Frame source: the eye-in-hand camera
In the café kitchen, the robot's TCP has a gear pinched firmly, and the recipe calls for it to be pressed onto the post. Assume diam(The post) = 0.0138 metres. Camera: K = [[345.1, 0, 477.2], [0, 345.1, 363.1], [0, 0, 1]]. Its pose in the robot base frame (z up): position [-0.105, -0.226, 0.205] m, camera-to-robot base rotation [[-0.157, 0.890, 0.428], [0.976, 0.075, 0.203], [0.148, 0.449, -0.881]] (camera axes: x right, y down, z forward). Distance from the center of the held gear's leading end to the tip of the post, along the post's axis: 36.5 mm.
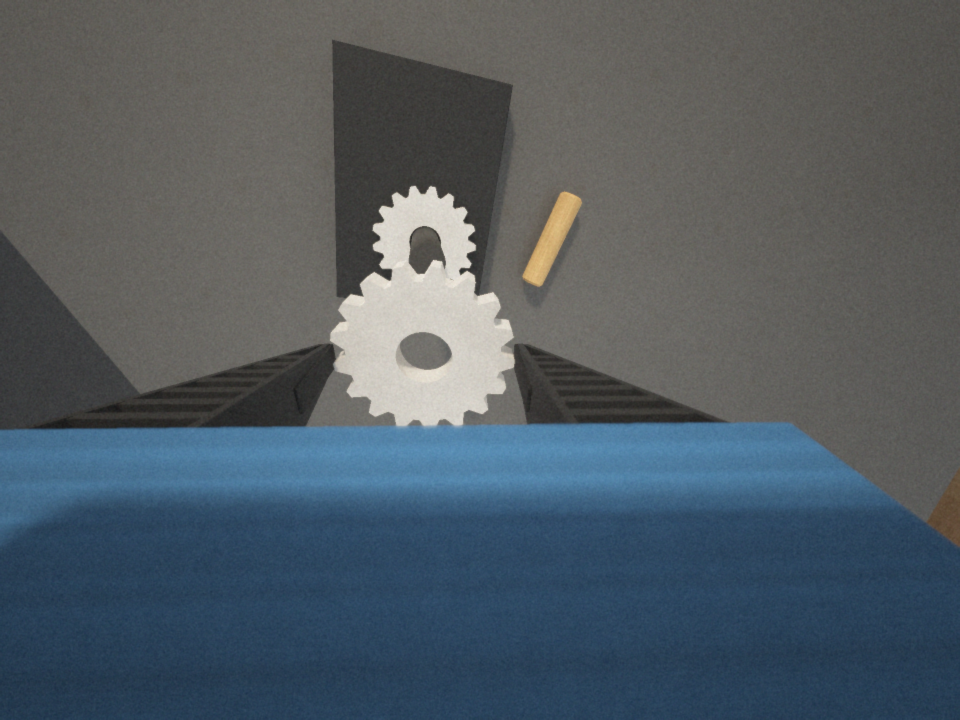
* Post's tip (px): [427, 262]
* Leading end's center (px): [426, 346]
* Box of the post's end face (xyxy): [408, 243, 445, 281]
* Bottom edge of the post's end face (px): [428, 281]
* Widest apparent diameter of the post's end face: 38 px
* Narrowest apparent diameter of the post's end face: 37 px
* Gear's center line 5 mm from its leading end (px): [425, 354]
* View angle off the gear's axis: 25.7 degrees
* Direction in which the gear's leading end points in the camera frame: [-0.04, -0.47, 0.88]
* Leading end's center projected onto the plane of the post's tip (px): [425, 309]
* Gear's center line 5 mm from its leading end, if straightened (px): [427, 353]

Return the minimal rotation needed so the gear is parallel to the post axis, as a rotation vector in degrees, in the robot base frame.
[-6, -2, 0]

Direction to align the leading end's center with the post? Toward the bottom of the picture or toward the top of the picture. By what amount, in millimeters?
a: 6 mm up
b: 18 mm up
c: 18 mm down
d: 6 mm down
b

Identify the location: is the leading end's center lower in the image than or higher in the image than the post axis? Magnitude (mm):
Lower, 18 mm

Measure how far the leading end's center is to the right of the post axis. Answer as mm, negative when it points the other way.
-2

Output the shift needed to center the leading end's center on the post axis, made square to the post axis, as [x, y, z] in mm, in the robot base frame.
[-17.9, -0.8, 0.0]

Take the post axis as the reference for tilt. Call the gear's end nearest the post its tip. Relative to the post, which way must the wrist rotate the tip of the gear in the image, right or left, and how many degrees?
Left, 6.4 degrees

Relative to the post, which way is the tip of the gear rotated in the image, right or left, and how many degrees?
Right, 6.4 degrees

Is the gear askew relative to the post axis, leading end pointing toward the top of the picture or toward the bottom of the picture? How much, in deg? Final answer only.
Up, 0.8 degrees

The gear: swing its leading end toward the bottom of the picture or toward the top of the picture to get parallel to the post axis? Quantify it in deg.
Down, 0.8 degrees

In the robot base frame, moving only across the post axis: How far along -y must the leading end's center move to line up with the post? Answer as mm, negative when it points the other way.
1

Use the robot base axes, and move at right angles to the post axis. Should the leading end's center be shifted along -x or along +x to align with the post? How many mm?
-x, 18 mm
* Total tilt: 6.5 degrees
